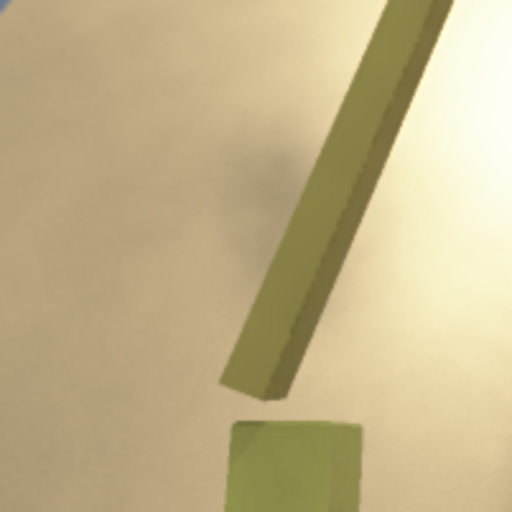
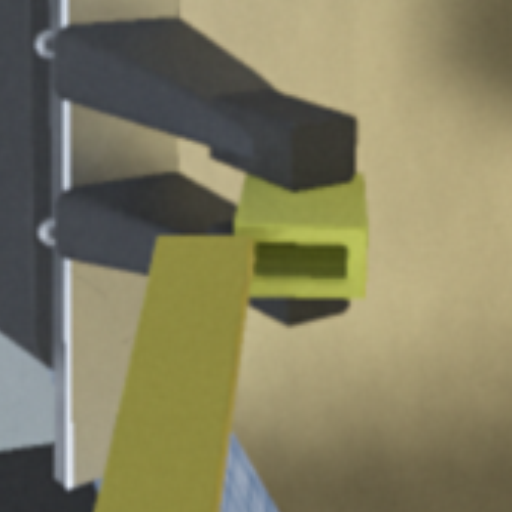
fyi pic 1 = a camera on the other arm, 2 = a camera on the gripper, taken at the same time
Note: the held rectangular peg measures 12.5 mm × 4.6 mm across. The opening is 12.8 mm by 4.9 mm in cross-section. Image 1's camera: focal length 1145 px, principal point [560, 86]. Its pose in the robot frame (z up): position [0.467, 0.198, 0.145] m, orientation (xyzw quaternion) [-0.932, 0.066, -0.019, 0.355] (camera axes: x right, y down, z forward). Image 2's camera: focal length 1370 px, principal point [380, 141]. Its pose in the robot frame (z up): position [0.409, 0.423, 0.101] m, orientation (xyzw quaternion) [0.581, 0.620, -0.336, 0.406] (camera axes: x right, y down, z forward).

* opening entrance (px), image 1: [302, 422]
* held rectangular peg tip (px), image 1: [253, 391]
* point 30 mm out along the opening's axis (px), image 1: [319, 150]
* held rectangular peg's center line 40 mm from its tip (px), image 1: [411, 27]
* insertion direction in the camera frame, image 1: [0.00, 0.96, -0.30]
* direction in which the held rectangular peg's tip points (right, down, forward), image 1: [-0.35, 0.90, -0.25]
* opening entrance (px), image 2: [300, 262]
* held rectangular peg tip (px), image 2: [205, 249]
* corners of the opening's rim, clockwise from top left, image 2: [253, 243], [348, 246], [347, 280], [252, 277]
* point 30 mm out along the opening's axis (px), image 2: [294, 348]
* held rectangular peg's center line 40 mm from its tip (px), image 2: [163, 484]
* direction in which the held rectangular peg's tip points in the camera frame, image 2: [0.01, -0.56, 0.83]
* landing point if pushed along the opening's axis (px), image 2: [207, 243]
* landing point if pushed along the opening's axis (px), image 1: [251, 420]

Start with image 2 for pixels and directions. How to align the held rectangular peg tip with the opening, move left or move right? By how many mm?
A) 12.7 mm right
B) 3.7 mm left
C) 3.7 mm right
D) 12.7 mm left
A

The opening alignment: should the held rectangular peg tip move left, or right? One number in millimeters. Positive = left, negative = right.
-12.7

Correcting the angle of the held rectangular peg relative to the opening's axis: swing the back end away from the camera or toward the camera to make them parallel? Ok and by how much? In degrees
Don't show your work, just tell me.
toward, 20°

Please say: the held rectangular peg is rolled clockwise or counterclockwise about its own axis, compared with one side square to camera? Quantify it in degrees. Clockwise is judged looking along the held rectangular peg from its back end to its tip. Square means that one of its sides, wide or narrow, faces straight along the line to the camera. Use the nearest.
counterclockwise, 13°

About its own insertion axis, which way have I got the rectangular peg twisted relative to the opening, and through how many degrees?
Counterclockwise, through 4 degrees.

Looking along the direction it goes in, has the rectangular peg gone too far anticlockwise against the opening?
Yes

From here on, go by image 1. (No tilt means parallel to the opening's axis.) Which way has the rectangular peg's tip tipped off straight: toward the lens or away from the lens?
Away from the lens, by 6°.

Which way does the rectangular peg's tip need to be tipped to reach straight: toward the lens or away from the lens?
Toward the lens, by 6°.
